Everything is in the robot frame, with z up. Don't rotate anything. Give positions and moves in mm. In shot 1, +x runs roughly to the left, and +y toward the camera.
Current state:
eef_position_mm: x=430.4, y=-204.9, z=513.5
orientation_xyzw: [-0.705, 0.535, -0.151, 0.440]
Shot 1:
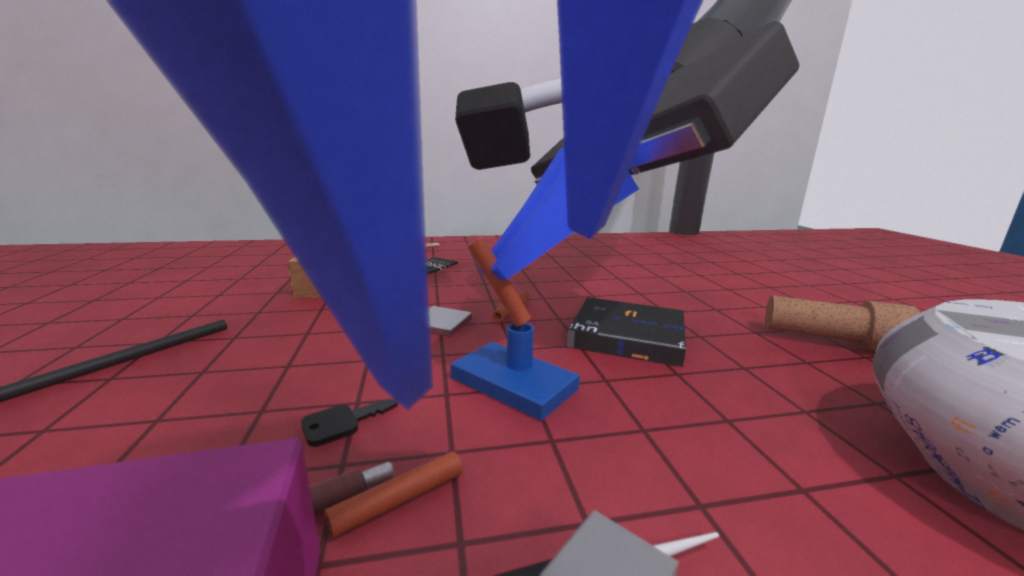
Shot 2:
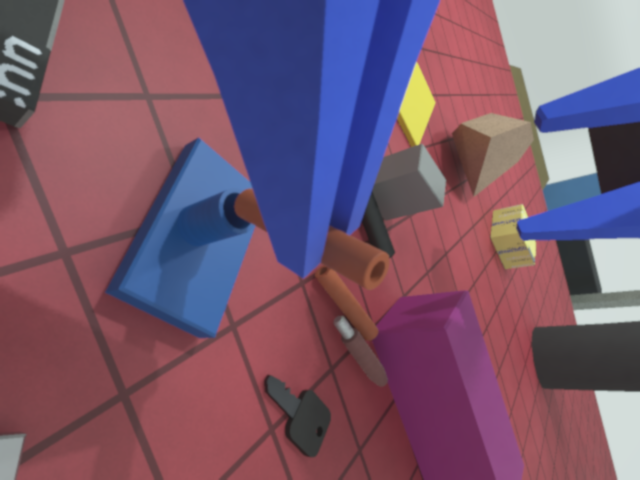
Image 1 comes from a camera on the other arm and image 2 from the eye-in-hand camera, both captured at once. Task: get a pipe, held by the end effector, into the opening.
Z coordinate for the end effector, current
513.5
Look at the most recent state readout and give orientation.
[-0.705, 0.535, -0.151, 0.440]
